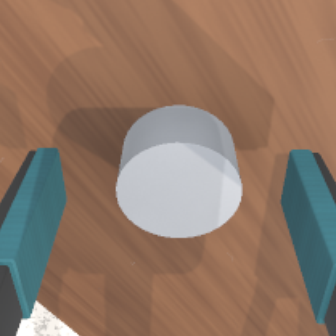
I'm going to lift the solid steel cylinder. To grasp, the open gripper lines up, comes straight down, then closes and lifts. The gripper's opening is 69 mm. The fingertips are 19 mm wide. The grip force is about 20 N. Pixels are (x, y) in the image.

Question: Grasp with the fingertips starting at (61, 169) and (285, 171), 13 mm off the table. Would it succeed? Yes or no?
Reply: Yes
